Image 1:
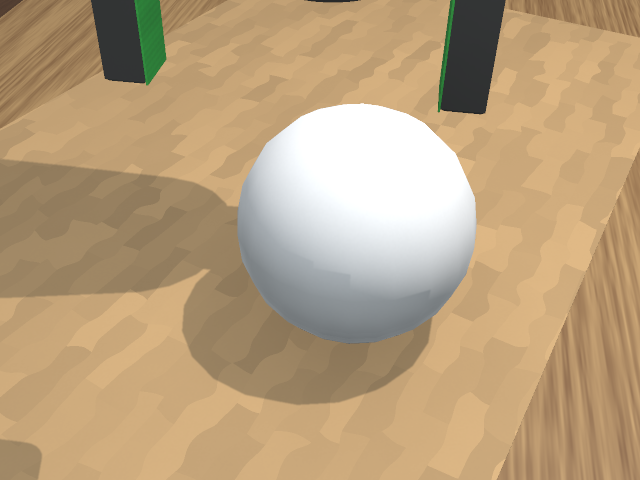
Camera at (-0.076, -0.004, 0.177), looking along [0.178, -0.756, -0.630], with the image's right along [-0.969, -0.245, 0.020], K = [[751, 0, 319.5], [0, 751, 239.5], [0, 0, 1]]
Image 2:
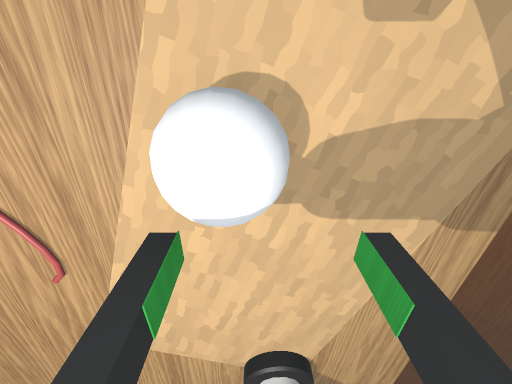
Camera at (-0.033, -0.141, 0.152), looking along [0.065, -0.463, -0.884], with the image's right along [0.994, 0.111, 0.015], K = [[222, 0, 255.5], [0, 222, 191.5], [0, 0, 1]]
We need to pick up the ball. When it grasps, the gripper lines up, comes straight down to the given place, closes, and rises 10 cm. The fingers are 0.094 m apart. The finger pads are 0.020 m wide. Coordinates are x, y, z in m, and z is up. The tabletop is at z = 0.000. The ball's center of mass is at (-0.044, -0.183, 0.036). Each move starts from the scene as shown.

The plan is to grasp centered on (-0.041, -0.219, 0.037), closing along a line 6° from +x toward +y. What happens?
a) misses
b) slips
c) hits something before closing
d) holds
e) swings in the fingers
b

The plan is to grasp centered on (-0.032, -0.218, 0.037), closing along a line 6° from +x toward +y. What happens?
A finger catches its edge, and pushes it aside.

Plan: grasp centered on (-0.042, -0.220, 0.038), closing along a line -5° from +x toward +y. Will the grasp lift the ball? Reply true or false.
false

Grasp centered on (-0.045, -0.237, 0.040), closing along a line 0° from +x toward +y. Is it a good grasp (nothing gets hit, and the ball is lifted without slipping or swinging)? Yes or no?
No

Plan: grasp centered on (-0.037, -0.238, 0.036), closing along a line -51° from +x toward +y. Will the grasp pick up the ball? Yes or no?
No

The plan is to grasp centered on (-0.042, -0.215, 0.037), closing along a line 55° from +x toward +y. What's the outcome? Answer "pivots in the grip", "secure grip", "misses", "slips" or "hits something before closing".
hits something before closing

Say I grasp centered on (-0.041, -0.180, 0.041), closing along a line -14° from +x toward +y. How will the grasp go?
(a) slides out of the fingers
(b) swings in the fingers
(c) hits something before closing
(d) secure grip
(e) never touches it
d

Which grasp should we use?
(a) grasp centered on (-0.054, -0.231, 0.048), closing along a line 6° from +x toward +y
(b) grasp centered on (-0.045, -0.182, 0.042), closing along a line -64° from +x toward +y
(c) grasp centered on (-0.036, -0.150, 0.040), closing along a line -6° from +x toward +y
(b)

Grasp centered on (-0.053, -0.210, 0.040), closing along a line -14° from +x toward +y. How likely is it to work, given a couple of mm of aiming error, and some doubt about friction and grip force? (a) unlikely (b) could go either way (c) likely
b
